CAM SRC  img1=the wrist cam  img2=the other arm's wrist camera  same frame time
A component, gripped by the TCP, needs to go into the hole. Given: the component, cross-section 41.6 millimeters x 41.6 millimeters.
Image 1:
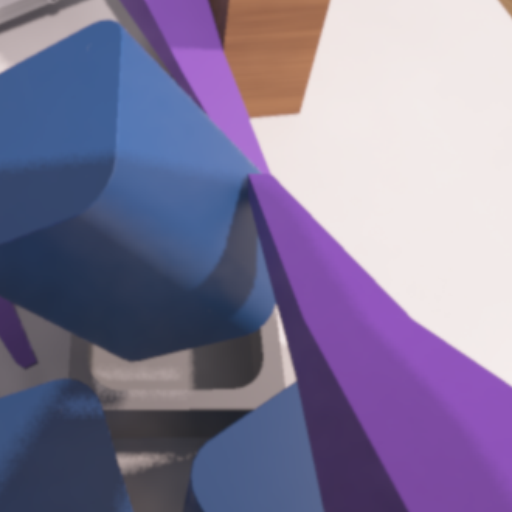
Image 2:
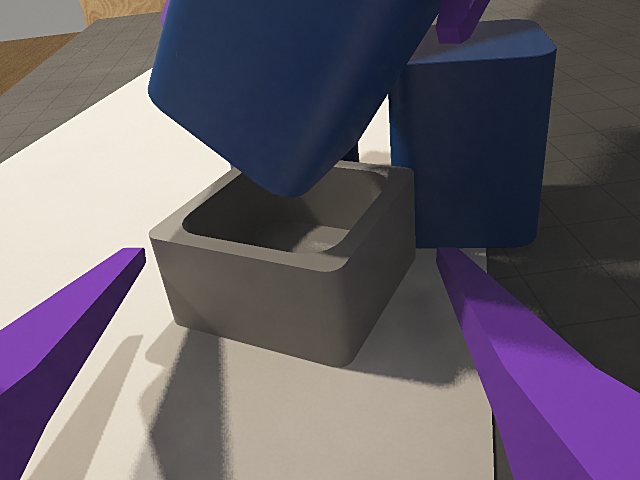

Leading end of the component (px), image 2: (263, 112)
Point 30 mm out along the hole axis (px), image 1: (177, 249)
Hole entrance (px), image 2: (287, 200)

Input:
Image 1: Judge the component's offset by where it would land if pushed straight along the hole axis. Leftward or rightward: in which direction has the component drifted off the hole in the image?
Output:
Rightward
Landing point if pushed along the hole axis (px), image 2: (277, 200)
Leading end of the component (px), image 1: (188, 260)
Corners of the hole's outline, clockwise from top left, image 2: (168, 229), (259, 158), (396, 173), (326, 259)
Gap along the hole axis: 23.1 mm

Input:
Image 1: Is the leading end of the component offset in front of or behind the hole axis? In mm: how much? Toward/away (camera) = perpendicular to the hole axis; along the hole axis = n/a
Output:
Behind, 1.0 mm

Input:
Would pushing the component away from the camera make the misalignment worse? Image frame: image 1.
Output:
Yes
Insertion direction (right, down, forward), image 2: [0.10, 0.84, 0.53]
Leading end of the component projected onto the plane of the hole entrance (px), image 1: (184, 302)

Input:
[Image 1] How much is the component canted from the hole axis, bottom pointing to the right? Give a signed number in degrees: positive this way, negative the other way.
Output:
+34

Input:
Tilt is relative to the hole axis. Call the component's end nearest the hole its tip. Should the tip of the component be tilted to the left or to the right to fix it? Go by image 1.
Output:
The tip should be tilted to the left.
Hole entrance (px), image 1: (174, 305)
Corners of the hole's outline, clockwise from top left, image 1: (93, 232), (251, 231), (267, 389), (86, 390)
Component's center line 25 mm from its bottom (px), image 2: (304, 19)
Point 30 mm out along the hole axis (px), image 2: (269, 82)
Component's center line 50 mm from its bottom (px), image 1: (38, 148)
